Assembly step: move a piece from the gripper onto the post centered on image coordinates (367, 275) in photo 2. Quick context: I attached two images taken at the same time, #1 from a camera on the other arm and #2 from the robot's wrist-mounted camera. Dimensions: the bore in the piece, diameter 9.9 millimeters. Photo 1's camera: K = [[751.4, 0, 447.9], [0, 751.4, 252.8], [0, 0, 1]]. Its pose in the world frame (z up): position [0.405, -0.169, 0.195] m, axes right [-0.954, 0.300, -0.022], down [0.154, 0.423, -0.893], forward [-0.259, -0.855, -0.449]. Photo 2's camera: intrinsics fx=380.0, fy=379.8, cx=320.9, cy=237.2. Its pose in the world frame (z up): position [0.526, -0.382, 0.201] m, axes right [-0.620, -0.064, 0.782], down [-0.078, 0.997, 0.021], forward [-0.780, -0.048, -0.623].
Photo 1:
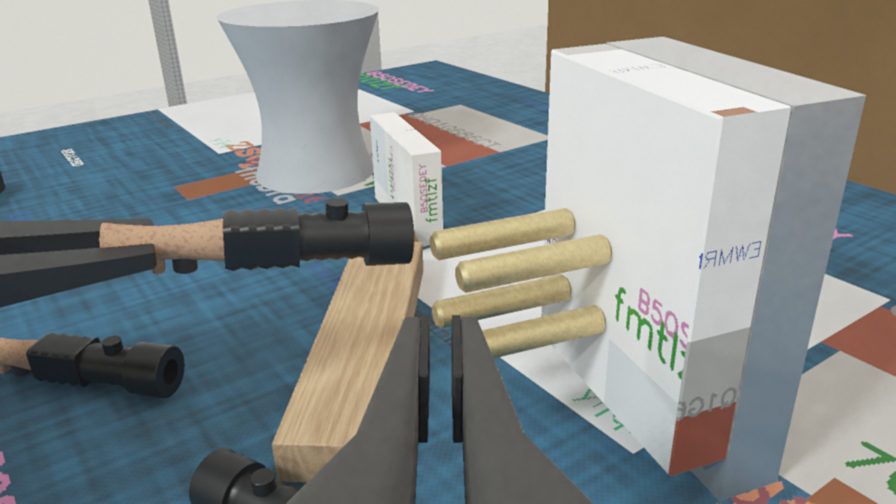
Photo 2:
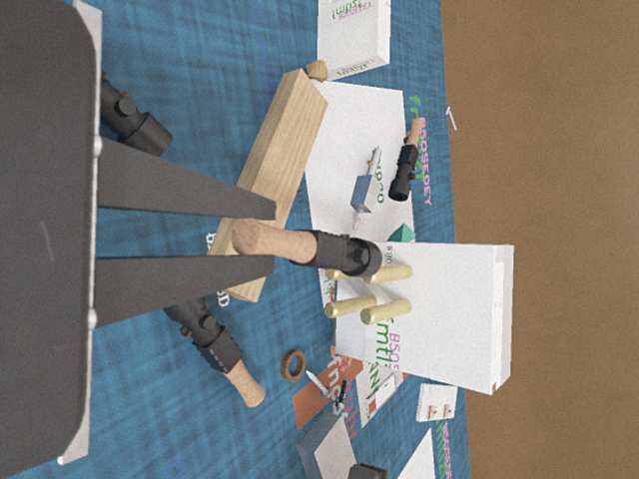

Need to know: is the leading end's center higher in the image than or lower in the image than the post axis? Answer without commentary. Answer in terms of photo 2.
Higher

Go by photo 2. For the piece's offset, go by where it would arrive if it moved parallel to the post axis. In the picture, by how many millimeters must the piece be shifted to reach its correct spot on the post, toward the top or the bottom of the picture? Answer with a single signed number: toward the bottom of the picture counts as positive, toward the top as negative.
+9 mm

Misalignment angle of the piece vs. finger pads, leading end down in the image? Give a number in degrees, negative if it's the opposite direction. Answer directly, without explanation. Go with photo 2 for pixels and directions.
7

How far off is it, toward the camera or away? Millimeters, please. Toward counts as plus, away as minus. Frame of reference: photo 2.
+3 mm

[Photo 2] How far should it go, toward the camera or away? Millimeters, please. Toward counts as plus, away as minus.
-3 mm

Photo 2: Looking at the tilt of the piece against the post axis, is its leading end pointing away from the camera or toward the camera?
Away

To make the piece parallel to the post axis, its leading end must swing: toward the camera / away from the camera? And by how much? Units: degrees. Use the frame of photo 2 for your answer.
Toward, 6°
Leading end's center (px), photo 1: (408, 233)
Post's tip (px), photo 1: (433, 246)
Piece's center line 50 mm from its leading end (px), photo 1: (246, 239)
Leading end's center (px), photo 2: (365, 259)
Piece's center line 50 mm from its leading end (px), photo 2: (312, 248)
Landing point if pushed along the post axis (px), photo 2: (370, 259)
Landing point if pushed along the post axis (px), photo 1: (423, 230)
